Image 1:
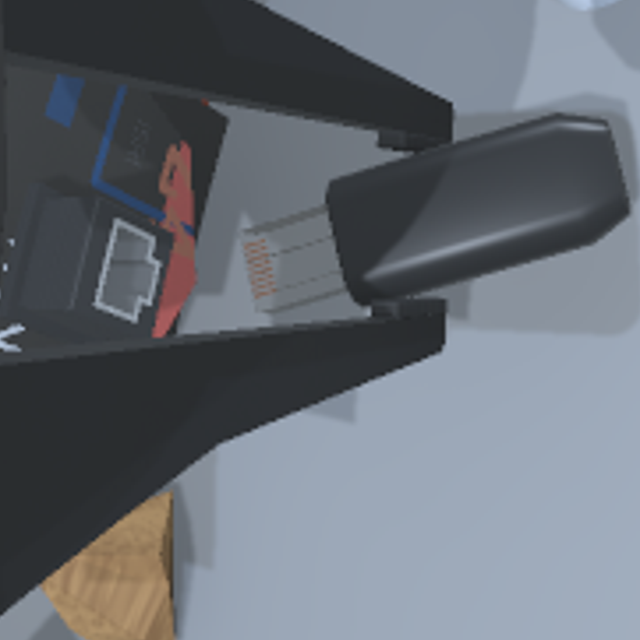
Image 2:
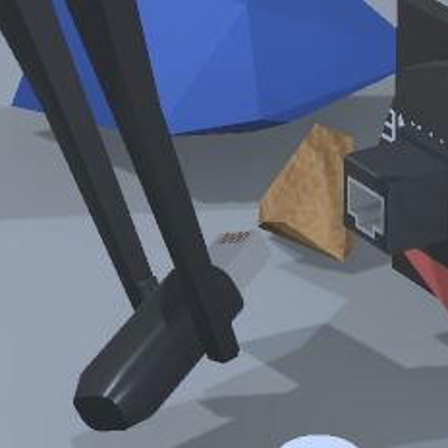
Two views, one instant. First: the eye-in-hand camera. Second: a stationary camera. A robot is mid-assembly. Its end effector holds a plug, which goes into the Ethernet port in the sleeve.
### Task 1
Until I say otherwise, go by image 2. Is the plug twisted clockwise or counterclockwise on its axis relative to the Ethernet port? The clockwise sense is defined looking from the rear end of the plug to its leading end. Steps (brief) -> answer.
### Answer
Across its leading end, its midline runs from [236, 227] to [256, 259]
Matched to the Ethernet port, that would run from [242, 227] to [251, 259]
So it's rolled about 19° counterclockwise
Answer: counterclockwise

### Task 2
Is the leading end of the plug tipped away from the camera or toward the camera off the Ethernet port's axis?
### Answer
away

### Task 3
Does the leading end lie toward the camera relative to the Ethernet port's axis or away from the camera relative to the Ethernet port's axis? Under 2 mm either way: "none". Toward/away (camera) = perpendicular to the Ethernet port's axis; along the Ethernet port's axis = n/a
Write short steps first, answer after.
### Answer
Image 2: leading end at [246, 243], Ethernet port at [365, 205]
Image 1: leading end at [255, 273], Ethernet port at [125, 270]
Let g be the gap along the axis, d the offset away from image 2's camera, and s the offset downward in image 2
s ≈ 0.9 mm
In image 2 it looks 26.8 mm out along the axis: 0.86 g + 0.52 d = 26.8
In image 1 it looks 0.3 mm across the axis (down is positive): 0.98 d - 0.21 s = 0.3
Solving: g = 30.9 mm, d = 0.5 mm
Answer: none

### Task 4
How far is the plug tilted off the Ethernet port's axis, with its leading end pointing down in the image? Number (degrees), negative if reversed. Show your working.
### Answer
Leading end at [246, 243]
50 mm back along its center line: [114, 397]
If it were straight, that would be at [40, 302]
The difference has a component of 111.5 px down in the image
At about 4.93 px/mm, that's 111.5 / 4.93 = 22.6 mm
Its rear end leans asin(22.6 / 50) = 27° that way, so its leading end points up in the image
Answer: -27
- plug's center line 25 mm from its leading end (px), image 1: [413, 225]
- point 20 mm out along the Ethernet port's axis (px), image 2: [289, 226]
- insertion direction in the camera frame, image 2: [0.82, -0.17, 0.54]
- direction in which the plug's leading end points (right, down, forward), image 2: [0.51, -0.54, 0.67]
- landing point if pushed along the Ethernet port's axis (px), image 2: [365, 209]
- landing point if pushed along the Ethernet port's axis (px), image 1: [130, 273]

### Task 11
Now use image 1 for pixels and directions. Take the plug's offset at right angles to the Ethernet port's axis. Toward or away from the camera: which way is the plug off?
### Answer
Away from the camera
